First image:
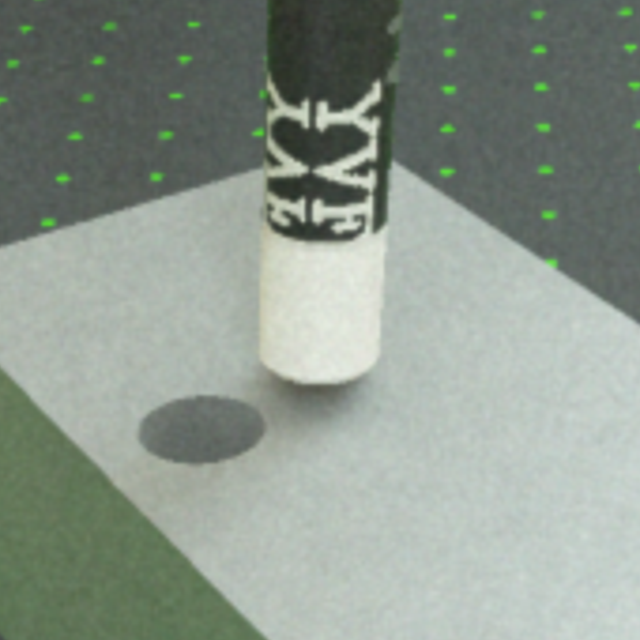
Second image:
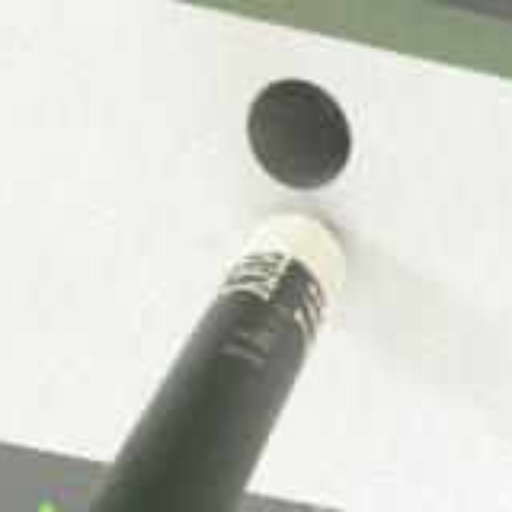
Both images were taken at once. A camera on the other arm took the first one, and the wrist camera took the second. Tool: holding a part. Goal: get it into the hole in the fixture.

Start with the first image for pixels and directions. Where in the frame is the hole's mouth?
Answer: (201, 429)

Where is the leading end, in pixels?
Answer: (317, 362)

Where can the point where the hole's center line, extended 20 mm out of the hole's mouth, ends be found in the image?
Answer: (189, 233)

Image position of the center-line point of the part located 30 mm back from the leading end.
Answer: (332, 45)

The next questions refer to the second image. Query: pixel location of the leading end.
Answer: (297, 259)

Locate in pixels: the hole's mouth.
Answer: (299, 135)

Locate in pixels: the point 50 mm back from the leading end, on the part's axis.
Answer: (207, 427)

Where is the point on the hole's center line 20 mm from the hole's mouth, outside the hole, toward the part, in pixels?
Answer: (261, 170)

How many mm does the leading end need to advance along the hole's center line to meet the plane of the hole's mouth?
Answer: 2.1 mm

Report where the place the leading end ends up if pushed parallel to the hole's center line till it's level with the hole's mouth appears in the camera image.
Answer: (301, 255)

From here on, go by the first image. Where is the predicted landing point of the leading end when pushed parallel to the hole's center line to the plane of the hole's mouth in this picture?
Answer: (318, 381)

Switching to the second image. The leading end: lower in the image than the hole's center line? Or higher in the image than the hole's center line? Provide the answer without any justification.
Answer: lower

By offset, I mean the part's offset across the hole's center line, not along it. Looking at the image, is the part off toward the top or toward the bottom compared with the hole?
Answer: It's off toward the bottom of the image.

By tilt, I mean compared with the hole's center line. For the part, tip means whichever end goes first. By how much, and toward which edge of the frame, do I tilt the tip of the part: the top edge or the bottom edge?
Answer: 4.9° toward the bottom edge

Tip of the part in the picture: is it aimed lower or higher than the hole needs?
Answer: higher
